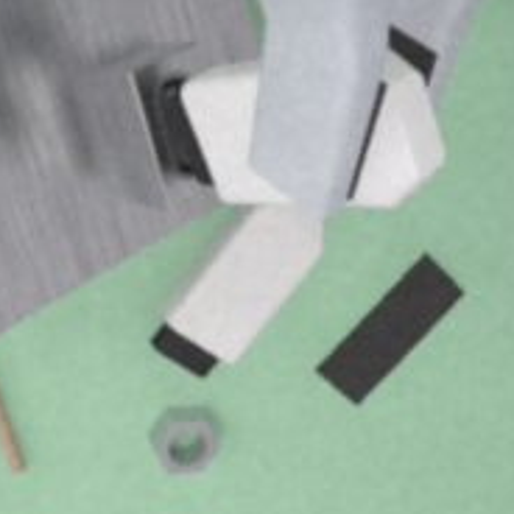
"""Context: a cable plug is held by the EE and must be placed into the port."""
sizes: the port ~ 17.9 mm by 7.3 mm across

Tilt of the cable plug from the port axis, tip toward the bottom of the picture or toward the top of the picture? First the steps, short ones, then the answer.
Tip at [195, 137]
30 mm back along its center line: [318, 128]
If it were straight, that would be at [322, 154]
The difference has a component of 24.7 px toward the top of the picture
At about 6.51 px/mm, that's 24.7 / 6.51 = 3.8 mm
Its rear end leans asin(3.8 / 30) = 7° that way, so its tip points toward the bottom of the picture
So: Down

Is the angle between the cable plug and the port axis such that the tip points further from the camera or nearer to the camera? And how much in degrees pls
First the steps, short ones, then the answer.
If it were straight, the cable plug would be seen about 41° from end-on
It's seen about 39° from end-on
Its rear end leans 41 - 39 = 2° nearer to the camera, so its tip points further from the camera
So: Further, 2 degrees

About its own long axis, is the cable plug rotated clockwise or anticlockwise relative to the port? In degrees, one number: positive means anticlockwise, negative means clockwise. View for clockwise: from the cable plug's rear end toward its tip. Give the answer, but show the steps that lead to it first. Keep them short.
Across its tip, its midline runs from [176, 91] to [212, 182]
Matched to the port, that would run from [178, 91] to [211, 182]
So it's rolled about 2° anticlockwise
So: 2

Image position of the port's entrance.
[183, 125]

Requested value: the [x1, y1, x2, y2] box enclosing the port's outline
[154, 71, 210, 179]

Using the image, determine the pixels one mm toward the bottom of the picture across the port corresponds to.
5.6

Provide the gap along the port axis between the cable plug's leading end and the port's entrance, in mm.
2.3 mm

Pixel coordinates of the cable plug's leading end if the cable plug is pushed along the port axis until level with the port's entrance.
[186, 136]

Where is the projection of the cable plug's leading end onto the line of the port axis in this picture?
[192, 126]
